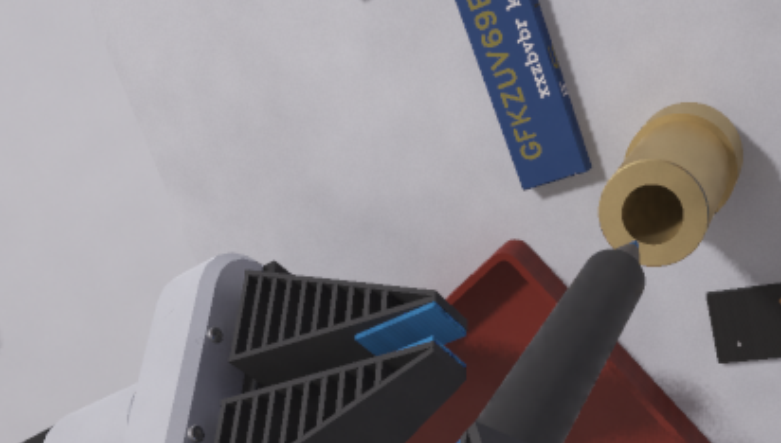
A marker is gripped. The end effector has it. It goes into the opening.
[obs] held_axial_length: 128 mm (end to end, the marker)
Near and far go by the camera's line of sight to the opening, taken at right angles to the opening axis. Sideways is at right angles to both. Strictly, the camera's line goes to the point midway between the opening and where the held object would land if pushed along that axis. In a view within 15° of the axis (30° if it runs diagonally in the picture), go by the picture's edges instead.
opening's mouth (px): (652, 215)
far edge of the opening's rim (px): (636, 240)
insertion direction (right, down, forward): [0.35, -0.51, 0.79]
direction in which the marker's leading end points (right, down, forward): [0.35, -0.51, 0.79]
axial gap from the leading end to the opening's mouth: 18.2 mm
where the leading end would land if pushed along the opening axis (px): (651, 217)
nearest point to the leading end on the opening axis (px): (636, 240)

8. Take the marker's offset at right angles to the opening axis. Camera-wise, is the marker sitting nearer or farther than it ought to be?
farther

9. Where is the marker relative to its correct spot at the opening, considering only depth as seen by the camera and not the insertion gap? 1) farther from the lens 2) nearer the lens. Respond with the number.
1

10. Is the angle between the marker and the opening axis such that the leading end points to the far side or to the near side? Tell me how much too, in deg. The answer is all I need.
0°
